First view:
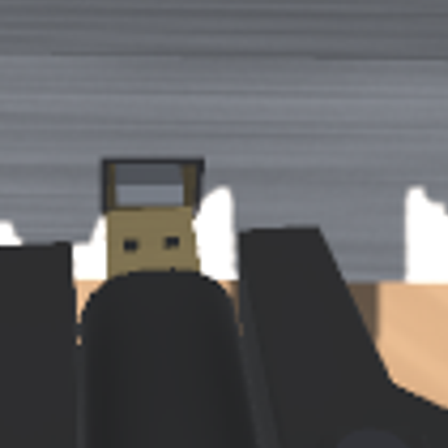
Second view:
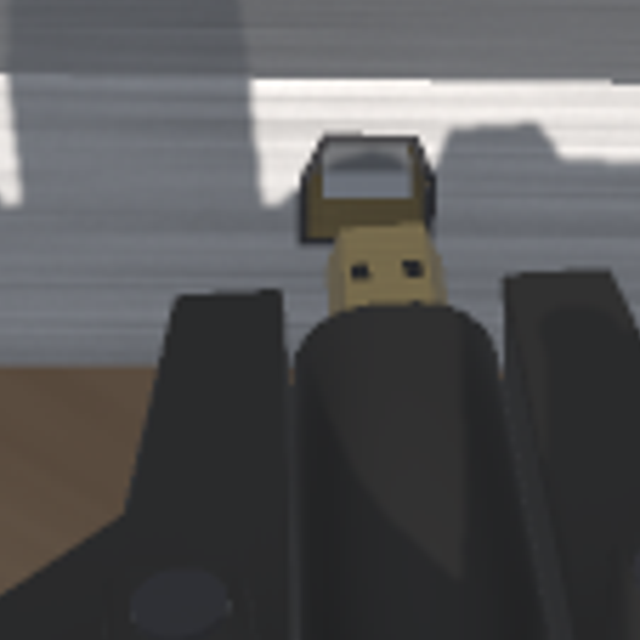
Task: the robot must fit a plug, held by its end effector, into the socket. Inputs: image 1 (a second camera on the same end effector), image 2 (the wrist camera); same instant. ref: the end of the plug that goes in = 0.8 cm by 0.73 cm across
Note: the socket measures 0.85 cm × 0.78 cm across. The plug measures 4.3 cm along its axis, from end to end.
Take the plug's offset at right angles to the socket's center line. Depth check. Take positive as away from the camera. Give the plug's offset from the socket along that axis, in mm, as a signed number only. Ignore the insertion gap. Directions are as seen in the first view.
-1.0
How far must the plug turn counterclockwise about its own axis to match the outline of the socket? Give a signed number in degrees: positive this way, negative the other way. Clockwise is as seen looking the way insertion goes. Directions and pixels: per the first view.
-5
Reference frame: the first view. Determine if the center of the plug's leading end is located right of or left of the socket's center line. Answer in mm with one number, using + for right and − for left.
-0.6
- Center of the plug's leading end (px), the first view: (149, 242)
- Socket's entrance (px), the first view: (150, 199)
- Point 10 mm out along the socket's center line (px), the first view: (157, 258)
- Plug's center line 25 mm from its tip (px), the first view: (169, 427)
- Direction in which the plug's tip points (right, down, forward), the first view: [-0.02, -0.36, 0.93]
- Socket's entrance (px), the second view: (367, 191)
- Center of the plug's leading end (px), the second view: (384, 270)
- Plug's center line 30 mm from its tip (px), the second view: (416, 570)
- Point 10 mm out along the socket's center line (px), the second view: (375, 267)
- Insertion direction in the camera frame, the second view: [-0.02, -0.36, 0.93]
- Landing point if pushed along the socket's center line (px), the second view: (376, 202)
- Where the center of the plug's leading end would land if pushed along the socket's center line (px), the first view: (143, 190)
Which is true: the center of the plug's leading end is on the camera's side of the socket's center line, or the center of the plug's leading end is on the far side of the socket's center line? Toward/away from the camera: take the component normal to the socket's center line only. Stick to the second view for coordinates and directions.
Far side
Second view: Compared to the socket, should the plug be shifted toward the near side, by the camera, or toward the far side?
Toward the near side, 1.0 mm.
